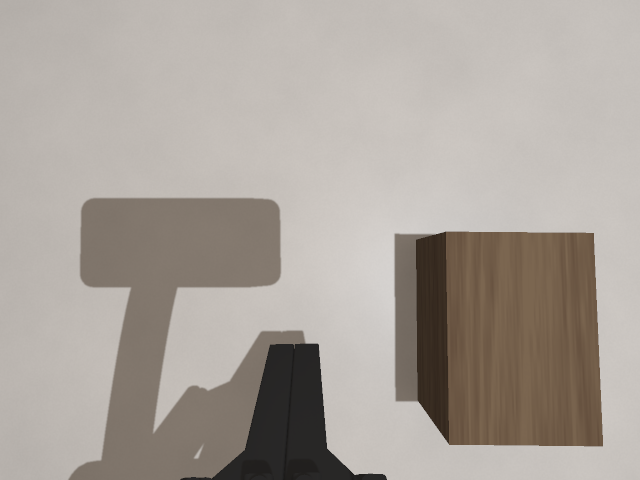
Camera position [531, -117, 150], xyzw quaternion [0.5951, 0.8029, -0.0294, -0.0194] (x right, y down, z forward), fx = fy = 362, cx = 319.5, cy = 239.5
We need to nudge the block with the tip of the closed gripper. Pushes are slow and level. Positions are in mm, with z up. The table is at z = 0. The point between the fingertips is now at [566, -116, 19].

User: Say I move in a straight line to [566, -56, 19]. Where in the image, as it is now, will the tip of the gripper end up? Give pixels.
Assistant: [458, 411]

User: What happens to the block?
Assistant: It slides, and turns counterclockwise by about 25° (seen from above).
